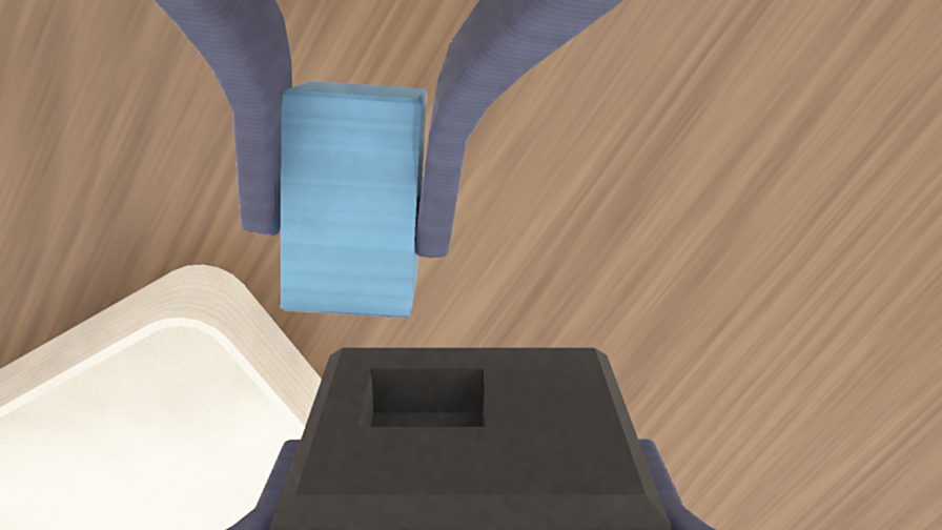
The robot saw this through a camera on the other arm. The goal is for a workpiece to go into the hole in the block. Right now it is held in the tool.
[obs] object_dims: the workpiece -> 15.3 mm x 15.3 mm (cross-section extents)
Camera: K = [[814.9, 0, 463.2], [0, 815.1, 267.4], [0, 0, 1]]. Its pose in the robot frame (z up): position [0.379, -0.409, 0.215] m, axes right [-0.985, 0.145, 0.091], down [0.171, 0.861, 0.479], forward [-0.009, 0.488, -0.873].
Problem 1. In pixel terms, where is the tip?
[353, 295]
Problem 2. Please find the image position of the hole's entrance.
[424, 395]
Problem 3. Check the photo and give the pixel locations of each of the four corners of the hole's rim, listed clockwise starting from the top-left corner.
[371, 368], [483, 368], [486, 427], [357, 427]
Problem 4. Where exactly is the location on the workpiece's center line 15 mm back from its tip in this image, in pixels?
[357, 178]
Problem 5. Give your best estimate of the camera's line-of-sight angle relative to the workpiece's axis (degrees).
71
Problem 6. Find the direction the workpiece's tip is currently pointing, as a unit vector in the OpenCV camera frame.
[-0.07, 0.96, 0.29]
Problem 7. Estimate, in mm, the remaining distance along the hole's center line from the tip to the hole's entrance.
15.5 mm
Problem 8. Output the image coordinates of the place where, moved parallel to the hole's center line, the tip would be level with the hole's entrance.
[358, 403]
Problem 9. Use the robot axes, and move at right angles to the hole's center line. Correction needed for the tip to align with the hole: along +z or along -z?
-z
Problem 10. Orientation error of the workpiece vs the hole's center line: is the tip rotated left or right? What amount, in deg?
4 degrees left
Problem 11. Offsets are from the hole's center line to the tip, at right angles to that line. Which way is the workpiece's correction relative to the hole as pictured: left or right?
Right
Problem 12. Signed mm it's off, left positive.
8.8 mm
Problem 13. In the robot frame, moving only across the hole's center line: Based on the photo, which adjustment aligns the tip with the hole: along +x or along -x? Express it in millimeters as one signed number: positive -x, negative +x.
8.7
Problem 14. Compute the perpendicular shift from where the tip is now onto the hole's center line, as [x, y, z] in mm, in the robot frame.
[-8.7, 1.6, -1.2]
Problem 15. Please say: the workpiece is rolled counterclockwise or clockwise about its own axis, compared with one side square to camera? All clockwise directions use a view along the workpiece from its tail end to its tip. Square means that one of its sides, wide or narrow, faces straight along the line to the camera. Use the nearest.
clockwise
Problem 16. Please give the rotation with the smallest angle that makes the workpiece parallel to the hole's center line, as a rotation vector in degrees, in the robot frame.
[-3, 0, 4]
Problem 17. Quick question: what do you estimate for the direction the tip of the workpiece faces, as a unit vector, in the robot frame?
[0.23, 0.95, 0.20]
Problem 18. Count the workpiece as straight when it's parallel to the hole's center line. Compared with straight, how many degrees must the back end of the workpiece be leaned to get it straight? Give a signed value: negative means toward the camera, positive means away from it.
-3°
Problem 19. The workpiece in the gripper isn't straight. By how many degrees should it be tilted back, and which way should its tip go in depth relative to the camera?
3°, tip away from the camera
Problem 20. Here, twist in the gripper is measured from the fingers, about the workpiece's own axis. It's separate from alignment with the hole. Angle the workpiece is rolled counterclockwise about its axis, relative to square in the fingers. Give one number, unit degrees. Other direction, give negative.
0
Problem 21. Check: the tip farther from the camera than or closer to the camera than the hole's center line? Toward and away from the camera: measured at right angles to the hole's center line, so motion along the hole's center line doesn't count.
closer
